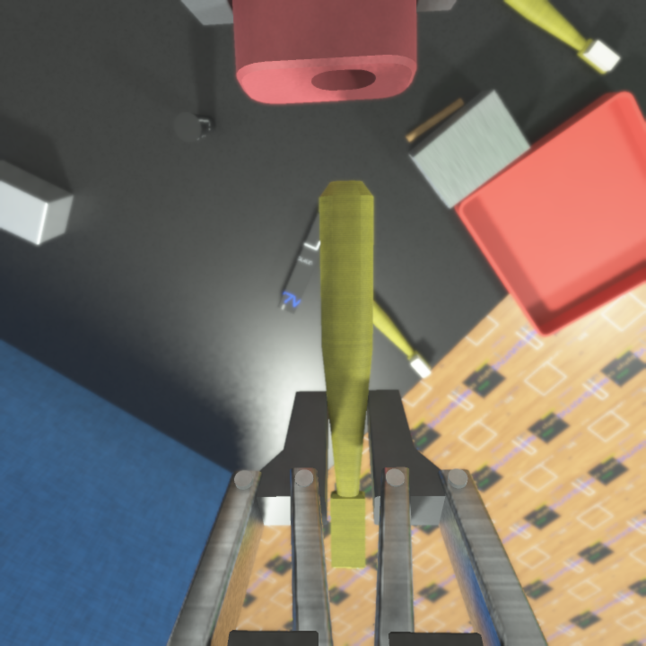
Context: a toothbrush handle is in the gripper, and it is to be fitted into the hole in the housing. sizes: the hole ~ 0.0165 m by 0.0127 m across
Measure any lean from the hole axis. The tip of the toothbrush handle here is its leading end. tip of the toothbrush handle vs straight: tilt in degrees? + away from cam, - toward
-3°

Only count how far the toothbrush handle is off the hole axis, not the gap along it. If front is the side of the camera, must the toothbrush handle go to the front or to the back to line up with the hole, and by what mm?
To the front, 7 mm.

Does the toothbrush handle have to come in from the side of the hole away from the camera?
Yes
